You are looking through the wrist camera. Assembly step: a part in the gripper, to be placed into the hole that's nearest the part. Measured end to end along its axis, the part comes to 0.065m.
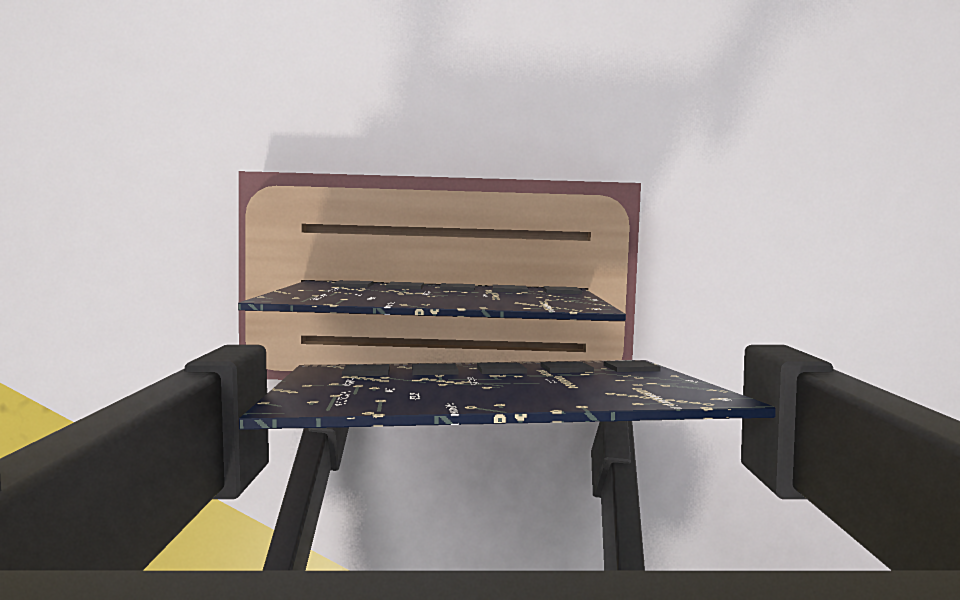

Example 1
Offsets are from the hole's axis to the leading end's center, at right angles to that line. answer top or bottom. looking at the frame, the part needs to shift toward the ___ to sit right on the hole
bottom

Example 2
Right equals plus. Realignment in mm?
-9.4 mm

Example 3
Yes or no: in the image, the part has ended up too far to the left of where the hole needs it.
No

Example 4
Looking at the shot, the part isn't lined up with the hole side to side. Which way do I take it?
Left

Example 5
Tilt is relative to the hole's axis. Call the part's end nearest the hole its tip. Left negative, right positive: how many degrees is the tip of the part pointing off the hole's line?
-6°

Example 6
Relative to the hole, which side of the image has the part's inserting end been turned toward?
Left

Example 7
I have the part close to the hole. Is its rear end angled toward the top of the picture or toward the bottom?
Top

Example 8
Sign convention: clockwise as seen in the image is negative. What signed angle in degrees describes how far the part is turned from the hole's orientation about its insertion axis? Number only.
2

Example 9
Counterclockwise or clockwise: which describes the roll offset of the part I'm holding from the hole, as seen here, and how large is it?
Counterclockwise, 2°.
